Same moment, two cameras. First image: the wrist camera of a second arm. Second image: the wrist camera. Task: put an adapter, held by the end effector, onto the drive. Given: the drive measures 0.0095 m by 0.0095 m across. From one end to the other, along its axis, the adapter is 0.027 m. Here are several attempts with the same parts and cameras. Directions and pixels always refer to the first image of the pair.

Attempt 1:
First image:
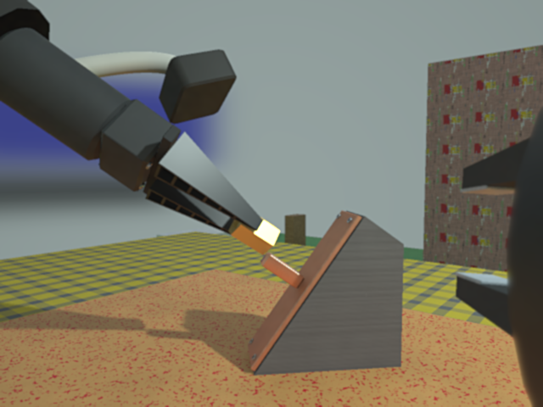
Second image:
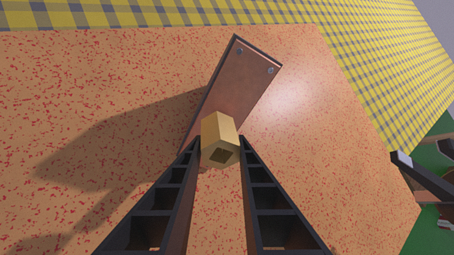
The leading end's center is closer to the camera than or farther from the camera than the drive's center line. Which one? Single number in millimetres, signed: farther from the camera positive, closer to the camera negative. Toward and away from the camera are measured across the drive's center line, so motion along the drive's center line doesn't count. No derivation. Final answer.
+6.1
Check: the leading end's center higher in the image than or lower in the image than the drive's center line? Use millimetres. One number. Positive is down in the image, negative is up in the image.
-11.6
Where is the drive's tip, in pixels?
[263, 257]
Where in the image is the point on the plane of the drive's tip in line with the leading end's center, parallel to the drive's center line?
[272, 242]
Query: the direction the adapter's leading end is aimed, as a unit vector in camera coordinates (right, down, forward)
[0.79, 0.54, 0.29]

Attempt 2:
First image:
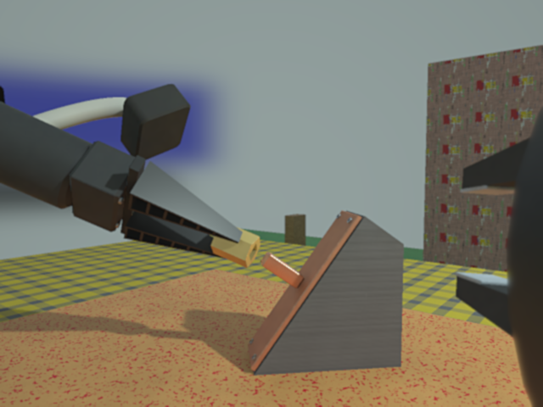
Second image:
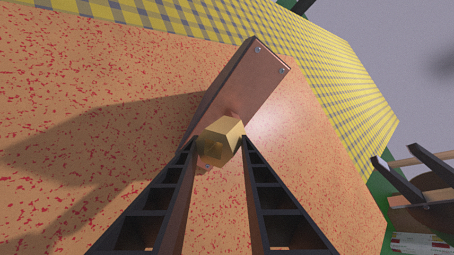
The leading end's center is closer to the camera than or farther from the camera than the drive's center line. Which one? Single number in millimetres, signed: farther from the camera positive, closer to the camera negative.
+4.9
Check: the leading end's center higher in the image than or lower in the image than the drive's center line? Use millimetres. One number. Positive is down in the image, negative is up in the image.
+1.0
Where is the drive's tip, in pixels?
[263, 257]
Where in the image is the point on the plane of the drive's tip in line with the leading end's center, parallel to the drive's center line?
[261, 258]
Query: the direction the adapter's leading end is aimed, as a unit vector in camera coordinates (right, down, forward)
[0.90, 0.35, -0.27]

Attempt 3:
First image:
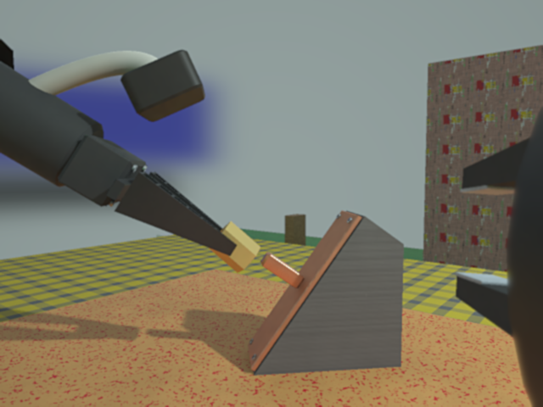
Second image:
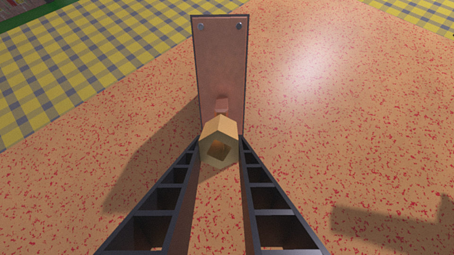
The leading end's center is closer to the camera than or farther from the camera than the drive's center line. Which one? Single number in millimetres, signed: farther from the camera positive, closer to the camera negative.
+0.7
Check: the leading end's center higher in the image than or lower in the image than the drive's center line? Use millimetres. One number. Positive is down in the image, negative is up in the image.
+6.8
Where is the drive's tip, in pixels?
[263, 257]
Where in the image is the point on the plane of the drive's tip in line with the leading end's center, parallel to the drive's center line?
[258, 266]
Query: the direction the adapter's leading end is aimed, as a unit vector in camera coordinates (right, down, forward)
[0.74, 0.66, 0.12]

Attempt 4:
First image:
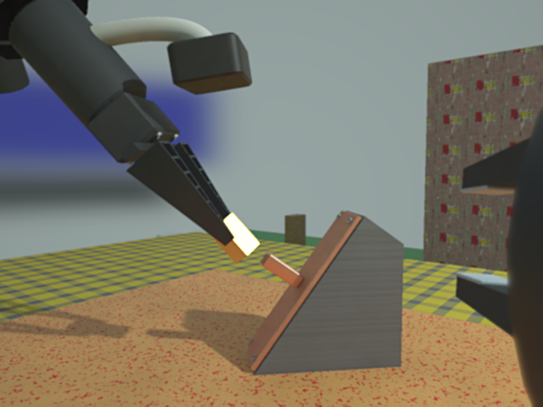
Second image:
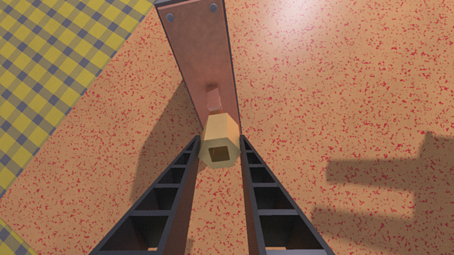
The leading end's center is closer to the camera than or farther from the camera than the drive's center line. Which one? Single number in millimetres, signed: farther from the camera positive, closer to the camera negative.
-1.5
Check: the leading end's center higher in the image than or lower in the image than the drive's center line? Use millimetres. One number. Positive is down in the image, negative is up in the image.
+3.3
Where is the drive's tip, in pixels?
[263, 257]
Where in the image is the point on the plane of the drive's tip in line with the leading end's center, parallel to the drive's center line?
[261, 262]
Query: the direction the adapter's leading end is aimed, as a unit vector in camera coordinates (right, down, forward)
[0.66, 0.75, 0.05]

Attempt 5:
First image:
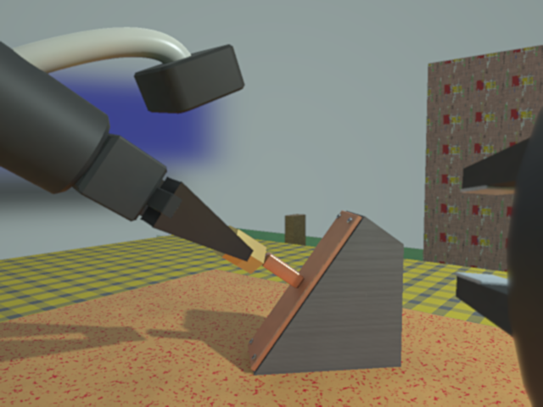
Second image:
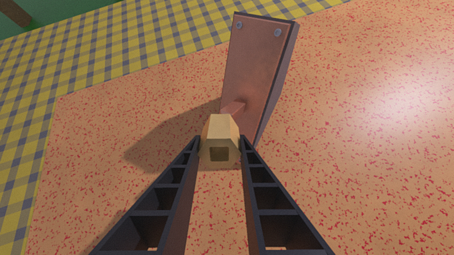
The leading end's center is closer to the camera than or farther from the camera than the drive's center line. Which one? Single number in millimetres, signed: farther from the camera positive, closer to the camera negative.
-0.4
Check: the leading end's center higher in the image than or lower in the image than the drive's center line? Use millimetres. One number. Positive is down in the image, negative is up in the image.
+3.9
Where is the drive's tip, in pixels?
[263, 257]
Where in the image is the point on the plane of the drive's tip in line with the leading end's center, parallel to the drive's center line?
[260, 262]
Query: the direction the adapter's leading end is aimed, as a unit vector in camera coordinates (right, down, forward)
[0.66, 0.49, 0.57]
